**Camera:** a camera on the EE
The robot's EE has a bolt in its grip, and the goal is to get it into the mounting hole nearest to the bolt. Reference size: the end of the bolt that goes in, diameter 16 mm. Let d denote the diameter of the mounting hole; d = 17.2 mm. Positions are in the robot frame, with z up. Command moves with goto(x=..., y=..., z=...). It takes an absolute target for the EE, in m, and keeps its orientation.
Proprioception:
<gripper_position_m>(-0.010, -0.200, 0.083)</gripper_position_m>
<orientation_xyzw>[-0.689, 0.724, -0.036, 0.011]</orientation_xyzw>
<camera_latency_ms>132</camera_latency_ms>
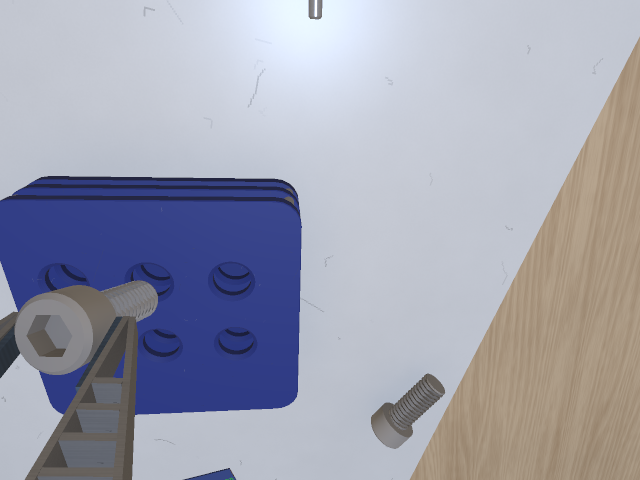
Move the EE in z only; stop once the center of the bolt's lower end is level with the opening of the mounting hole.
goto(x=-0.010, y=-0.200, z=0.070)
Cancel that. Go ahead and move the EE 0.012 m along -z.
goto(x=-0.010, y=-0.200, z=0.071)
